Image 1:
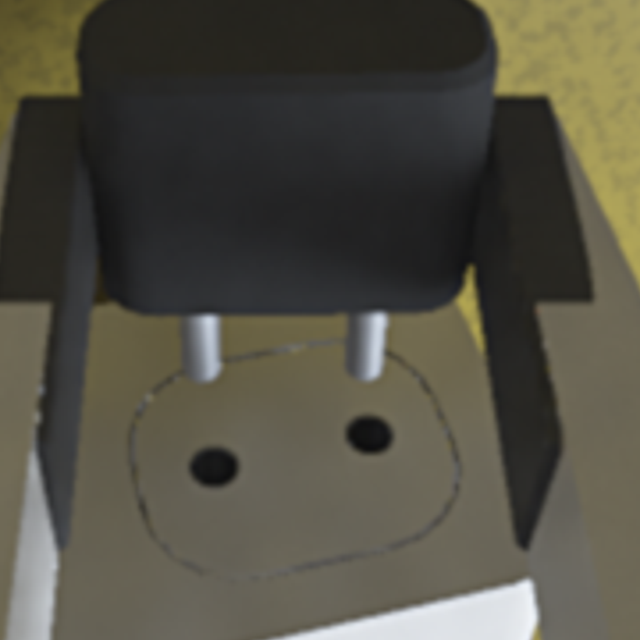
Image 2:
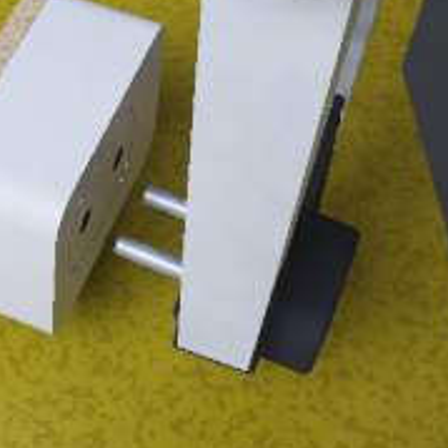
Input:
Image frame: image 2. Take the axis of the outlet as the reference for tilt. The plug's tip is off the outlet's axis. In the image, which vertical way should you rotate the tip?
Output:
Down
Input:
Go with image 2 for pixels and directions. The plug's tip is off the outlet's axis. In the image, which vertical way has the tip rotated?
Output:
Up
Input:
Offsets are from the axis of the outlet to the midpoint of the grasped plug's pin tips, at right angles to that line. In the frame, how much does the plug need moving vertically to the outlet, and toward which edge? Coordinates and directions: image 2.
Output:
4 mm, toward the top edge
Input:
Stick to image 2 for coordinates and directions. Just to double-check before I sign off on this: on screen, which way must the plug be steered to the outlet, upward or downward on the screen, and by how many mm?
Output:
Upward, 4 mm
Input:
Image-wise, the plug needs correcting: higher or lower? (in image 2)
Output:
Higher
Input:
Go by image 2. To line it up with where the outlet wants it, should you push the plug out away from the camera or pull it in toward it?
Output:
Pull in
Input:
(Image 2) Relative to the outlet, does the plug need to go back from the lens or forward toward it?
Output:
Forward toward the lens, 5 mm.
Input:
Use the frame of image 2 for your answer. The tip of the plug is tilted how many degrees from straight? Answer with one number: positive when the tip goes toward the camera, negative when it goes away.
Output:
+3°
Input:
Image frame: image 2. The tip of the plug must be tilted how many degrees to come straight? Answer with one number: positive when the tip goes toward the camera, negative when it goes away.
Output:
-3°
